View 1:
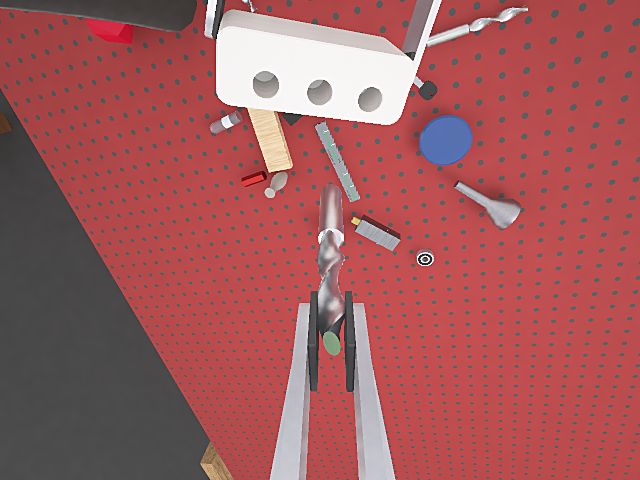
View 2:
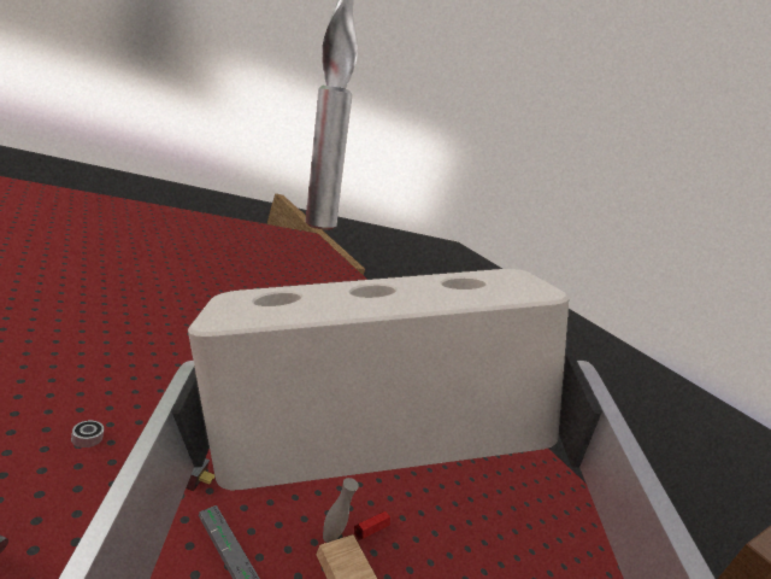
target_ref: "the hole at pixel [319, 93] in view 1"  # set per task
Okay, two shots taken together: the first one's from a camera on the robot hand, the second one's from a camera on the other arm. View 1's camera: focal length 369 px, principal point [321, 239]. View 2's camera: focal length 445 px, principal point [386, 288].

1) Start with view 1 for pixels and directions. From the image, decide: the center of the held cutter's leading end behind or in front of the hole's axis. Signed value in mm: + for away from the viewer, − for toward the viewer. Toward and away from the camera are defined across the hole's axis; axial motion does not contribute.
+48.3
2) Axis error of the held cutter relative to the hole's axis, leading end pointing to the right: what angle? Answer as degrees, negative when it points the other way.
+7.3
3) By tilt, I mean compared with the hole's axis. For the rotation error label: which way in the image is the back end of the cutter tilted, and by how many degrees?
Left, 7.3°
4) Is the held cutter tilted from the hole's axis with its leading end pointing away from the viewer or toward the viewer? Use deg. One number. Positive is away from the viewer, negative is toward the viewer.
+9.6
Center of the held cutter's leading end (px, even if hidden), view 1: [330, 192]
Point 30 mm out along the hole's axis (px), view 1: [330, 117]
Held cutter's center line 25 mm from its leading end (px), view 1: [330, 215]
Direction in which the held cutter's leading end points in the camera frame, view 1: [0.02, -0.56, 0.83]
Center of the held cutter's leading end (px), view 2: [320, 226]
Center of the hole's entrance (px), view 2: [373, 290]
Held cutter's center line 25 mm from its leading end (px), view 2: [328, 155]
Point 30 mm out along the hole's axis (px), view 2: [366, 177]
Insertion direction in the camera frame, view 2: [0.04, 0.96, 0.29]
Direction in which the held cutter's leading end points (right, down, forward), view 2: [-0.16, 0.93, 0.34]
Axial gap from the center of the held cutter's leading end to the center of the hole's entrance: 11.3 mm
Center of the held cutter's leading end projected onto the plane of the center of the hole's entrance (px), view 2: [323, 256]
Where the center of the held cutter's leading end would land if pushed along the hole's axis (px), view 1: [327, 181]
